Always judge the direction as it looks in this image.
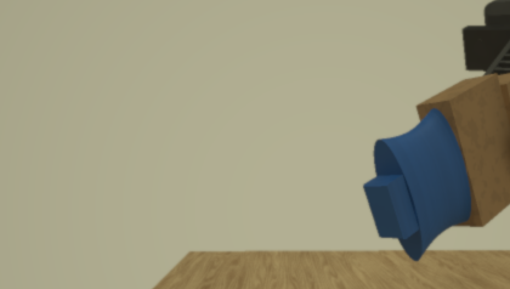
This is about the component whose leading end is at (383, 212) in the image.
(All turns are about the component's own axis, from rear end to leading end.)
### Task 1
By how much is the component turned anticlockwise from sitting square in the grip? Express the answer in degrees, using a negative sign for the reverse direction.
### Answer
+12
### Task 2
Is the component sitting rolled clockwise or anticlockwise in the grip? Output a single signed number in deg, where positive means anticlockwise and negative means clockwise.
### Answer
+12
